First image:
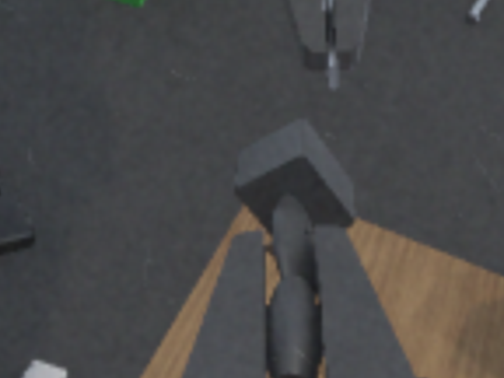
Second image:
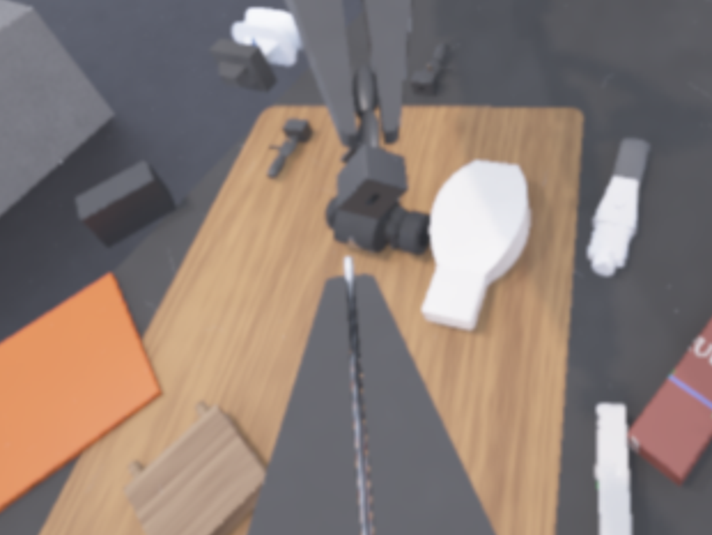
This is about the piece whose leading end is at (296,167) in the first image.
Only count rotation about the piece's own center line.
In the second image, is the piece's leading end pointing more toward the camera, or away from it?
toward
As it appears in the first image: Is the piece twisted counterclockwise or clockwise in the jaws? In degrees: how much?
30° counterclockwise
